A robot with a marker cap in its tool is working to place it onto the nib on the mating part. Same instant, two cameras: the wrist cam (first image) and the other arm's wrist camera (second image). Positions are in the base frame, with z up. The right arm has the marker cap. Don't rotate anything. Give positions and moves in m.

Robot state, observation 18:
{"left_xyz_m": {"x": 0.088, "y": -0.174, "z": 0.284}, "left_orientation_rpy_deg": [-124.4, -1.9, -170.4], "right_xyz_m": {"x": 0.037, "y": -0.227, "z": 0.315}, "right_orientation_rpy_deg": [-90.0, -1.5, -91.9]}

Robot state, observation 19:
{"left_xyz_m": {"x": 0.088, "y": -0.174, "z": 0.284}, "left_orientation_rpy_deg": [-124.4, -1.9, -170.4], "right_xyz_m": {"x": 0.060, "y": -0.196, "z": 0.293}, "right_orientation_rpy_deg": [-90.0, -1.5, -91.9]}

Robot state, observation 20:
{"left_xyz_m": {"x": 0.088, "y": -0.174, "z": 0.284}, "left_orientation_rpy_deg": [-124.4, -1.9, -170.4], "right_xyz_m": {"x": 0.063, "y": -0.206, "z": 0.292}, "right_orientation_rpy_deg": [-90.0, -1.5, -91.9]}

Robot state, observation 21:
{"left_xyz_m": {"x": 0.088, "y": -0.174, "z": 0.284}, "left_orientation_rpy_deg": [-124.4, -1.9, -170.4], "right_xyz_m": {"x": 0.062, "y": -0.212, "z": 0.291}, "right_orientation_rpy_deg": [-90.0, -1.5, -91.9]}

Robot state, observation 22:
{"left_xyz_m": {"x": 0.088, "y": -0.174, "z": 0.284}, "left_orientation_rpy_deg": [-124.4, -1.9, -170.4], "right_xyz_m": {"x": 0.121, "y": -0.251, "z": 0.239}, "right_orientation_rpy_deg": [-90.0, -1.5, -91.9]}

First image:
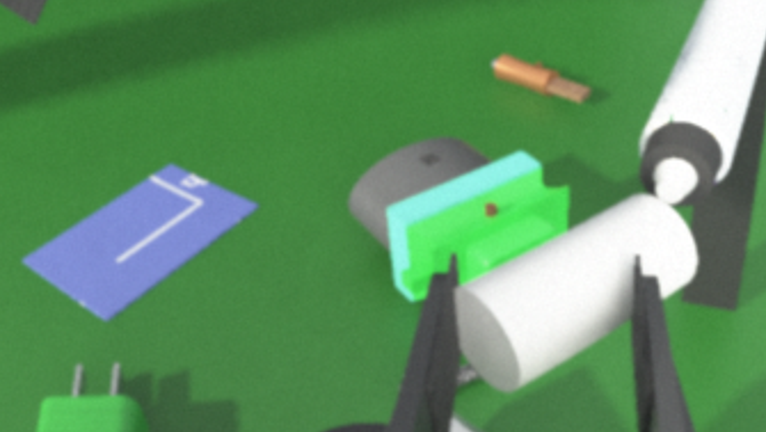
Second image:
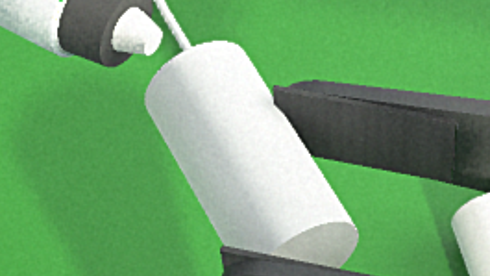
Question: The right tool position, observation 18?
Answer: {"x": 0.037, "y": -0.227, "z": 0.315}
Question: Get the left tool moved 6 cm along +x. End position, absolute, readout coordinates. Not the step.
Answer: {"x": 0.148, "y": -0.174, "z": 0.284}
